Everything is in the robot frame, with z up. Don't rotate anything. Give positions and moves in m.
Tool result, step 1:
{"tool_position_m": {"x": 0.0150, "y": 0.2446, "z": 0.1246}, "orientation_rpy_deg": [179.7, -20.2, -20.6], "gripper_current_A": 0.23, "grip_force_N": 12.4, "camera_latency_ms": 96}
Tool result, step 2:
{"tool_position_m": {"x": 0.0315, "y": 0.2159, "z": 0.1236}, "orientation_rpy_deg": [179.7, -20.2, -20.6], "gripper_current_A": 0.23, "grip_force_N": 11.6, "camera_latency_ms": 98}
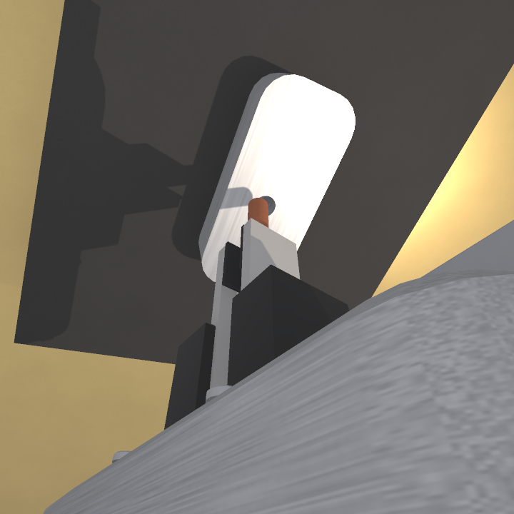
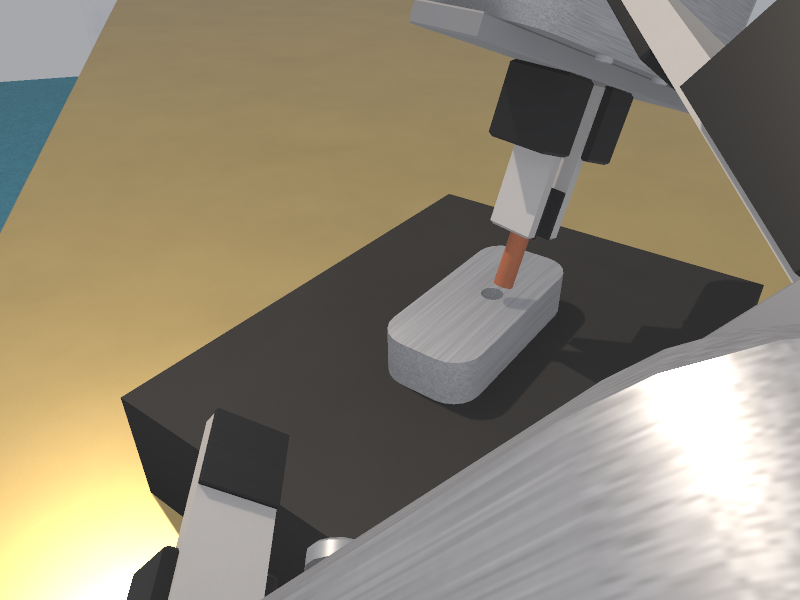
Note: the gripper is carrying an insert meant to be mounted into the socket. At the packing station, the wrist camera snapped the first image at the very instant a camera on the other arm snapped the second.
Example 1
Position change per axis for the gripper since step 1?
{"x": 0.0165, "y": -0.0287, "z": -0.0010}
